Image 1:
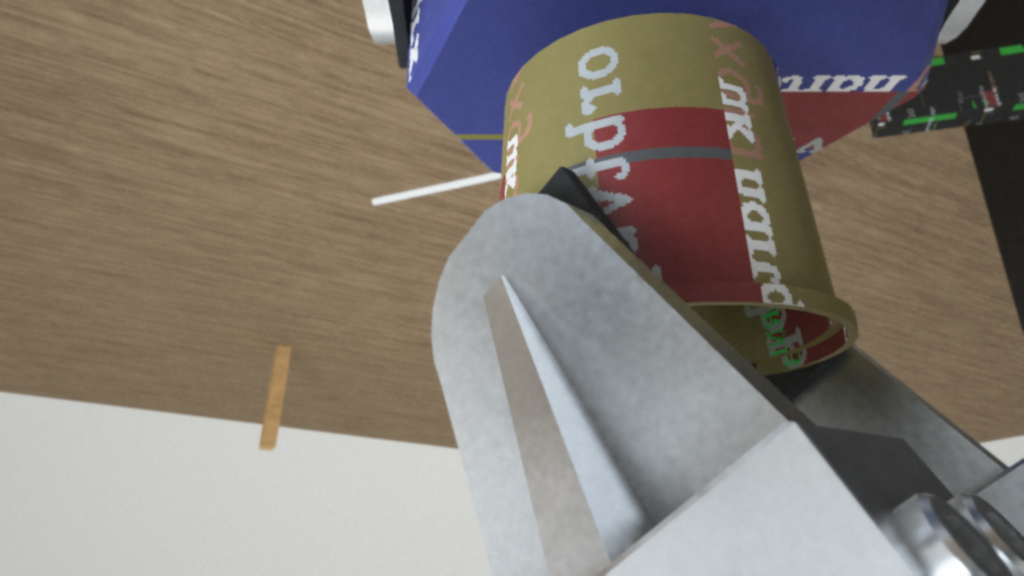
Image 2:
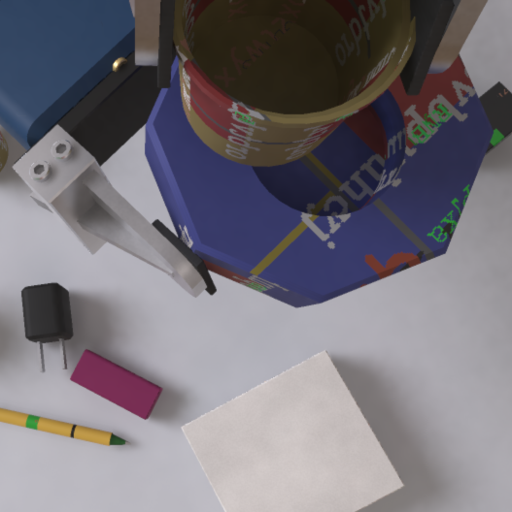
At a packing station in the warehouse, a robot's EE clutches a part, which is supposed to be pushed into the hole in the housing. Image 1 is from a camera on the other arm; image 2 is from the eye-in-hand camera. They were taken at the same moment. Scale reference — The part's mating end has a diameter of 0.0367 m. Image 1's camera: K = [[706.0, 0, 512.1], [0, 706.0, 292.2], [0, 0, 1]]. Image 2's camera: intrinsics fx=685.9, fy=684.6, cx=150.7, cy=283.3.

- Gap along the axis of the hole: 11 mm
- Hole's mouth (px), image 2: (325, 136)
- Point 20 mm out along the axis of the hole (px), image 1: (664, 215)
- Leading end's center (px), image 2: (261, 88)
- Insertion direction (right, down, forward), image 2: [-0.02, 0.08, 1.00]
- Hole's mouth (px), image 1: (657, 104)
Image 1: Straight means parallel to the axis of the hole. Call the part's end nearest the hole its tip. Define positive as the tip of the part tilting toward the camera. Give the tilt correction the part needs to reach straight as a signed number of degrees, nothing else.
3
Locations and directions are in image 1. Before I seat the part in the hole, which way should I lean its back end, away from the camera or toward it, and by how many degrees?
Away from the camera, by 3 degrees.
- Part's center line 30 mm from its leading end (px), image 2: (286, 20)
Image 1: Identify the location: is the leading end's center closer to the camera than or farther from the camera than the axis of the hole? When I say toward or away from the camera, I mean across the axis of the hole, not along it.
Closer
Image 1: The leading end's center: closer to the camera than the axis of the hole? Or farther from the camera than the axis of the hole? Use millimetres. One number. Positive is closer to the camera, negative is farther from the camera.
19
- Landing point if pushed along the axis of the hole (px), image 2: (253, 104)
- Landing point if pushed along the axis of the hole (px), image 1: (632, 38)
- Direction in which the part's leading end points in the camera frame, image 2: [0.00, 0.14, 0.99]
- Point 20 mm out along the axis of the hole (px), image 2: (351, 109)
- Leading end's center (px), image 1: (636, 104)
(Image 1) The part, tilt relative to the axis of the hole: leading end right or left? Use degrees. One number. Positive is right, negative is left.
-2
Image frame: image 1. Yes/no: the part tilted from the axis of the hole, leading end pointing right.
No
